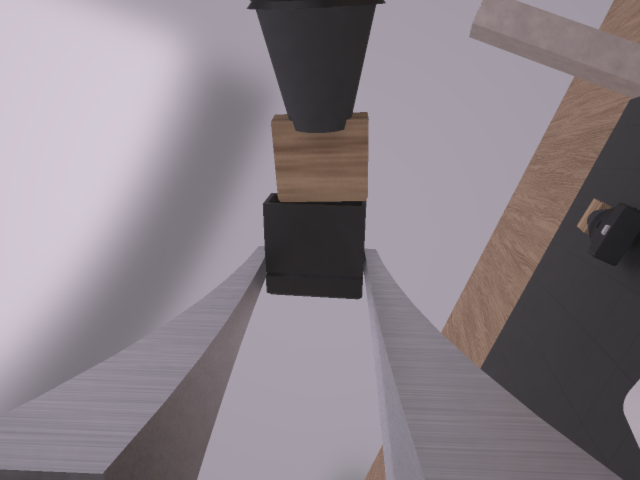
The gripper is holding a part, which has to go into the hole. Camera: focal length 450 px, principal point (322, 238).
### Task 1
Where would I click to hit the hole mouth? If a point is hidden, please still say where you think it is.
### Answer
(316, 199)
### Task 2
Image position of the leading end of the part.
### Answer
(323, 196)
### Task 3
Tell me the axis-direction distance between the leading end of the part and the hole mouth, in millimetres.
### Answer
1 mm
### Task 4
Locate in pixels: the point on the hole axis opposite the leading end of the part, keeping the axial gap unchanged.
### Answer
(316, 196)
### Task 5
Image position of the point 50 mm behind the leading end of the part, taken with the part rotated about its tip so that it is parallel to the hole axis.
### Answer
(324, 39)
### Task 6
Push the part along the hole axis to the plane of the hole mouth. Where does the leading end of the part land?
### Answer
(323, 199)
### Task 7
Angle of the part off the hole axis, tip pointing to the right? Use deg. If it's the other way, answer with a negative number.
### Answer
3
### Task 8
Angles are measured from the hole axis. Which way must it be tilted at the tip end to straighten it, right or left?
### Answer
left
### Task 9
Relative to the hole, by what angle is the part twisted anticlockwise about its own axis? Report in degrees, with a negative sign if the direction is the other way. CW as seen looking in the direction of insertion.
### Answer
3
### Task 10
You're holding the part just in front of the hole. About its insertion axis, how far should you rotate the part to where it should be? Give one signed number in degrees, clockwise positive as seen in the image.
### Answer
+3°
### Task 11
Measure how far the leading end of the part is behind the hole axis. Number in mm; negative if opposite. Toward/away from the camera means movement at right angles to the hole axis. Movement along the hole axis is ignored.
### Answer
0
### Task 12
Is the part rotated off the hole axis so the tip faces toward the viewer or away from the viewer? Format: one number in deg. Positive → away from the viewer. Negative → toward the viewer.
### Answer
8
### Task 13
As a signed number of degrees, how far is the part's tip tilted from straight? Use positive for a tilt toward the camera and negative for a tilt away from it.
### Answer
-8°
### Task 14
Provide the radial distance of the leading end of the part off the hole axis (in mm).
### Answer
2 mm
